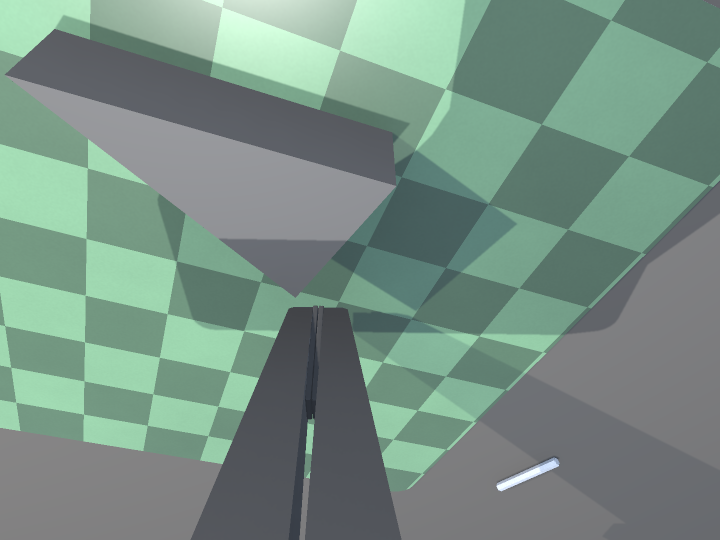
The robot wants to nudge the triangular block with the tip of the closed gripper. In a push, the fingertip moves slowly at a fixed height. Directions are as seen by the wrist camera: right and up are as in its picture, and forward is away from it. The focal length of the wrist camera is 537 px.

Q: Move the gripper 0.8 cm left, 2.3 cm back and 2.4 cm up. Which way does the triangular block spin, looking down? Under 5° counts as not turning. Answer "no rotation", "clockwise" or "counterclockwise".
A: no rotation
